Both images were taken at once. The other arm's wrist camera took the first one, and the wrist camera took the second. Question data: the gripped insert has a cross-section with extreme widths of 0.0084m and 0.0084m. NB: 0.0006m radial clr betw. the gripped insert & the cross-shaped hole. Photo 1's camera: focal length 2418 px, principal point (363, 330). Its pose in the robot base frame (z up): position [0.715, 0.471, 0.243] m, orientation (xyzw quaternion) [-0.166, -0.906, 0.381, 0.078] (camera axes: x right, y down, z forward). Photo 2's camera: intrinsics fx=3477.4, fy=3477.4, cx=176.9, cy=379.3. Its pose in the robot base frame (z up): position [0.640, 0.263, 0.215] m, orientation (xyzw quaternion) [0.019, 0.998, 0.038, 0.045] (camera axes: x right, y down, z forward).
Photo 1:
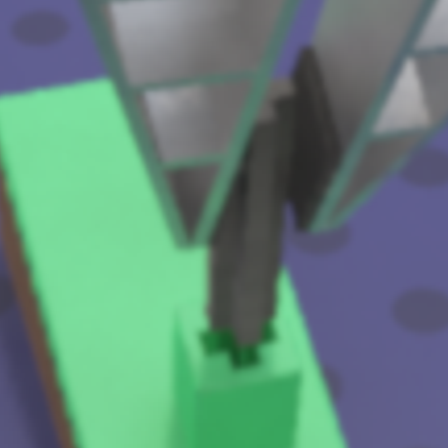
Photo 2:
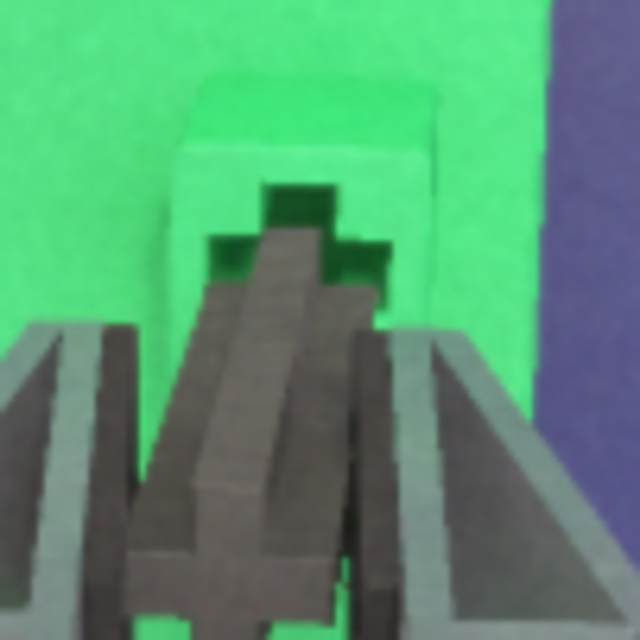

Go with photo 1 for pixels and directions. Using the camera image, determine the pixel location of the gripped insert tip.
(240, 316)
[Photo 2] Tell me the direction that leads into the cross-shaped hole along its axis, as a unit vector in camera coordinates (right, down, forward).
[0.09, -0.28, 0.96]
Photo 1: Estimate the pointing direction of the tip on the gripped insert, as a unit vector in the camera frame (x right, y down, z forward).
[-0.08, 0.57, 0.82]
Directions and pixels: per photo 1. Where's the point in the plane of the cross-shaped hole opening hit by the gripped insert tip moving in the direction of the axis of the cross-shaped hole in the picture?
(239, 339)
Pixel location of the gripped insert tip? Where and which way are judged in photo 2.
(291, 309)
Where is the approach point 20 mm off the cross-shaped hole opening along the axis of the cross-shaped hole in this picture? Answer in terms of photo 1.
(244, 238)
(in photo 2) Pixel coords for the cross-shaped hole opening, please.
(297, 274)
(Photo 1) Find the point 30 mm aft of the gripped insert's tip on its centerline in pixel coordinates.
(250, 160)
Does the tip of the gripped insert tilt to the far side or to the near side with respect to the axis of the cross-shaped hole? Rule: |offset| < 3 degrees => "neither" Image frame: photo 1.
neither
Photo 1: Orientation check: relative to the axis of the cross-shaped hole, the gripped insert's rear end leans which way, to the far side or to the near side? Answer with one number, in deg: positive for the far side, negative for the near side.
0
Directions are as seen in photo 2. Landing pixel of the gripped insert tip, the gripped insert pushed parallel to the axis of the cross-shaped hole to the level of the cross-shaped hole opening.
(297, 284)
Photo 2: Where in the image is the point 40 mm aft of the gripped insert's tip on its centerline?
(229, 574)
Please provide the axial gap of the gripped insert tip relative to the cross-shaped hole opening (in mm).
4.9 mm
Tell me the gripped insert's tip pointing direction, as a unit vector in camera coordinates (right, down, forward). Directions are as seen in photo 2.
[0.09, -0.28, 0.96]
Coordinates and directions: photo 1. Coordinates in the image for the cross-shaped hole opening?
(238, 336)
